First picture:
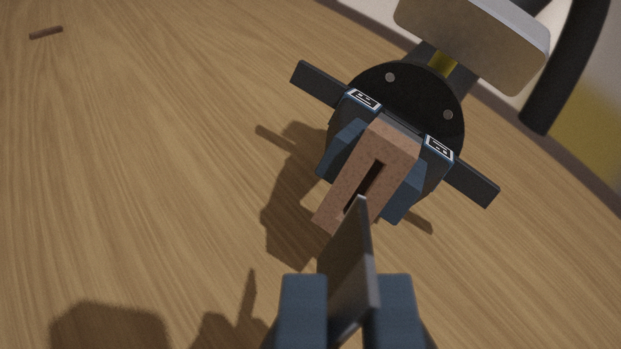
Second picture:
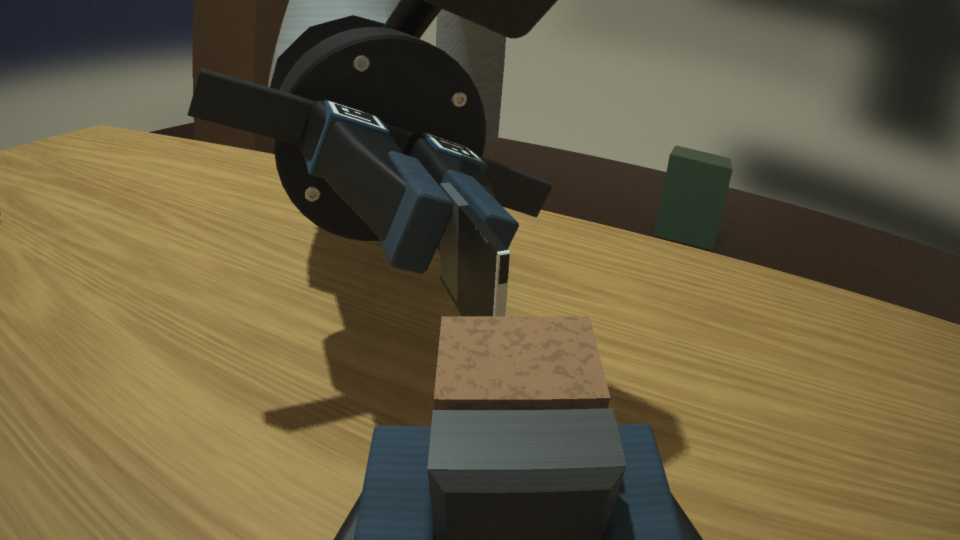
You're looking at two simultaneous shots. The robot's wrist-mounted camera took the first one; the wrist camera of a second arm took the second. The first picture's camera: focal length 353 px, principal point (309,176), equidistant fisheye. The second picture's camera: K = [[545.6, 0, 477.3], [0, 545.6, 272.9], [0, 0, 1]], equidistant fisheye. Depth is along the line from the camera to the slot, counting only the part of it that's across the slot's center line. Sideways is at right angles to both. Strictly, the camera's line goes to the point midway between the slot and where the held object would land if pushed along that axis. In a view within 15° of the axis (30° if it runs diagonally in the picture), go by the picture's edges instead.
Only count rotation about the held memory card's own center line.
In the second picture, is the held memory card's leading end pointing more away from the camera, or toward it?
toward
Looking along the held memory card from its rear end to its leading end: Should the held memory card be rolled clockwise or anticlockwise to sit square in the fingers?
anticlockwise
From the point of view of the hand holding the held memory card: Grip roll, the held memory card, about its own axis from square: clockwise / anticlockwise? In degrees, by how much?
clockwise, 24 degrees
